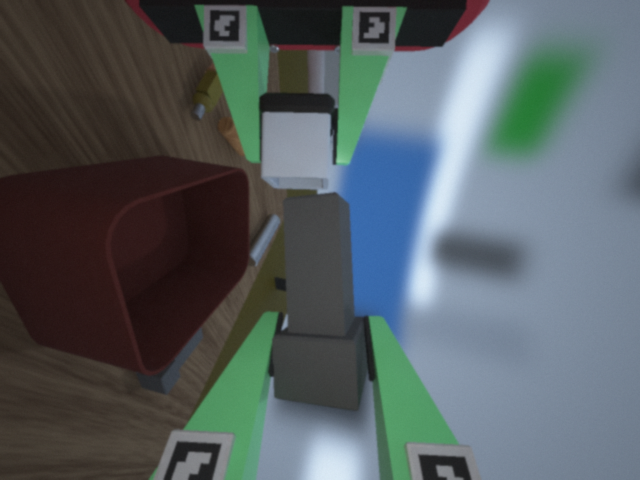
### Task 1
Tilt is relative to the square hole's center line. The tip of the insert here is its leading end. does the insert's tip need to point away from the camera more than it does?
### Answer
no
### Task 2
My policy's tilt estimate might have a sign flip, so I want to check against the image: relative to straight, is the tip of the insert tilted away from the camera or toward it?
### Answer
The tip is tilted away from the camera.
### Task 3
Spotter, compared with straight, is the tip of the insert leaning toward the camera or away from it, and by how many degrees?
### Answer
Away from the camera, 4.5°
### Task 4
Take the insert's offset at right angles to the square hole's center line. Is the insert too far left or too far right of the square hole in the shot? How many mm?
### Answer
Right, 9 mm
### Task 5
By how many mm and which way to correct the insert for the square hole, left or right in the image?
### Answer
9 mm left
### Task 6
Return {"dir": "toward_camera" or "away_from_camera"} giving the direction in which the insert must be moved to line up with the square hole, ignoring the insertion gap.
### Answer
{"dir": "away_from_camera"}
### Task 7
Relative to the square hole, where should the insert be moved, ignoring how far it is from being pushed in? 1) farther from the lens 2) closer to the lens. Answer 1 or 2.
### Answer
1
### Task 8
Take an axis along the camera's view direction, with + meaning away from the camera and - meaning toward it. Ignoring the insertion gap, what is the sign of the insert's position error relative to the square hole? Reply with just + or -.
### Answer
-
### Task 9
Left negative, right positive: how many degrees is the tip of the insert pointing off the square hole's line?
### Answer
-4.0°
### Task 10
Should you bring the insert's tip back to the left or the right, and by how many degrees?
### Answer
The right, 4.0°
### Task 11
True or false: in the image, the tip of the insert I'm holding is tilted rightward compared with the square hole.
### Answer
False
